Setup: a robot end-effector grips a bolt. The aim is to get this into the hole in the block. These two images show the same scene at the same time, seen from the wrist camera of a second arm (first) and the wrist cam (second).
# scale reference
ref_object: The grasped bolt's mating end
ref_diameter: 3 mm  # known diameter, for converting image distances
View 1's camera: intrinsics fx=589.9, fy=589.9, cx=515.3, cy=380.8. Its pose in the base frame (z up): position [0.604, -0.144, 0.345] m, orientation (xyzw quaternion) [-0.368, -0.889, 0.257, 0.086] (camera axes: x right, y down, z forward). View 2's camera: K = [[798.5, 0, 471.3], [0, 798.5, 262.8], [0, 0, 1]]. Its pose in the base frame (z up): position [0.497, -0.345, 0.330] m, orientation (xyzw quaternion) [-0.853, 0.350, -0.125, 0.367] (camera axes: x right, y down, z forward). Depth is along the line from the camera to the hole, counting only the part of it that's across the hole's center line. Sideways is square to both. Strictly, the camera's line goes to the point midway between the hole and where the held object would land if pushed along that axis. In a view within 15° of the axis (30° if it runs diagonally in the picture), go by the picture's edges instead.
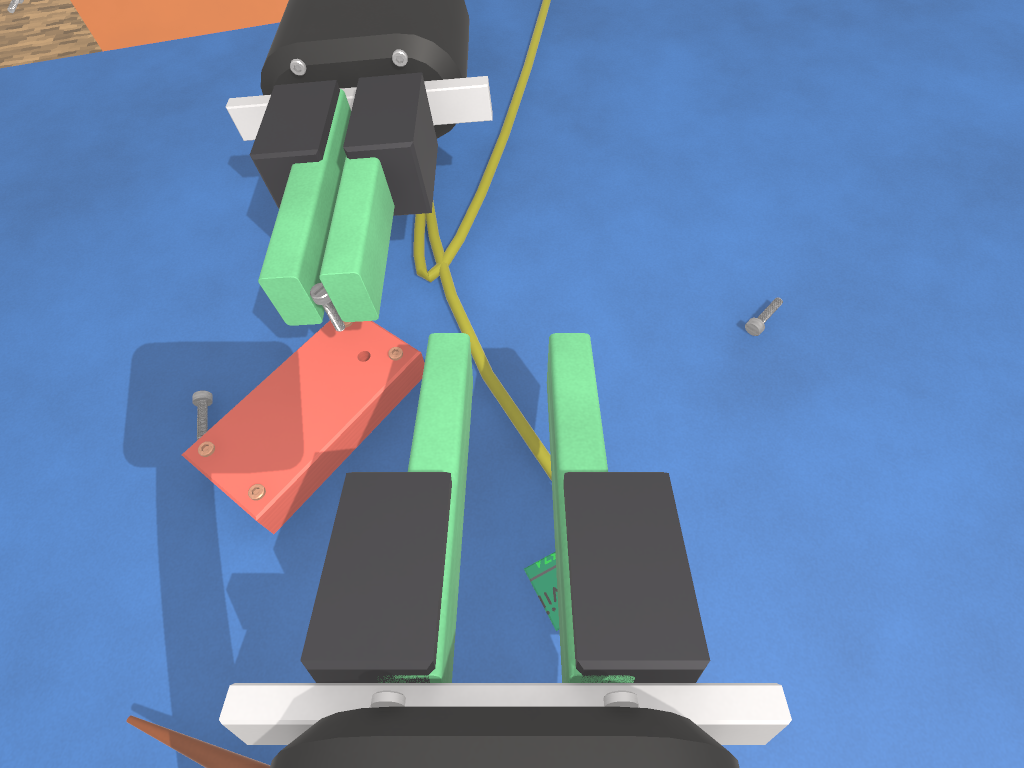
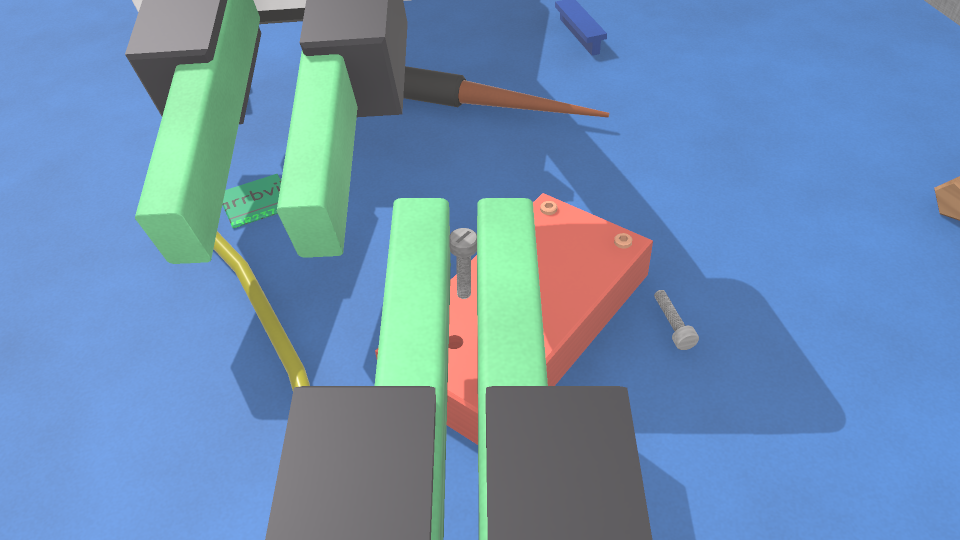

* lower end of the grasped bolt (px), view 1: (340, 327)
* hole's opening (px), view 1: (364, 356)
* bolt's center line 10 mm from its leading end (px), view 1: (328, 305)
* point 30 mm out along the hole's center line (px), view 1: (335, 294)
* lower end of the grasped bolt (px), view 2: (464, 294)
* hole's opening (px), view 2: (454, 342)
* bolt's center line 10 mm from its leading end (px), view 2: (463, 260)
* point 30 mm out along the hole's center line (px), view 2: (445, 244)
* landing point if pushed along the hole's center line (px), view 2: (467, 341)
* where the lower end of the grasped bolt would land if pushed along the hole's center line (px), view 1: (354, 357)
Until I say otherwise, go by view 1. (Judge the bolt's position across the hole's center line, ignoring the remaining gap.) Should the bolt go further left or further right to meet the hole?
right
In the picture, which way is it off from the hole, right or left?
left
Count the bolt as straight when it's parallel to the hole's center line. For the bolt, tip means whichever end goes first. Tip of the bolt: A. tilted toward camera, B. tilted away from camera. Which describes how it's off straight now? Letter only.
A
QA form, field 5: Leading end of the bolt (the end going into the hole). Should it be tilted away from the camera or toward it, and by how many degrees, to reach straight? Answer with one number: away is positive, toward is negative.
2°
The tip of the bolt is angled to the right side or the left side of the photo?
It is angled to the right side.
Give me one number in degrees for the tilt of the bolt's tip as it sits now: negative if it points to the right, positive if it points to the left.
-2°
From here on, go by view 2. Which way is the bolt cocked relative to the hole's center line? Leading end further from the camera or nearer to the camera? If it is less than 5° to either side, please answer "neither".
neither
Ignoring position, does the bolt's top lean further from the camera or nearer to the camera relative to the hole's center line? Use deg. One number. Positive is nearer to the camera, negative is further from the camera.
1
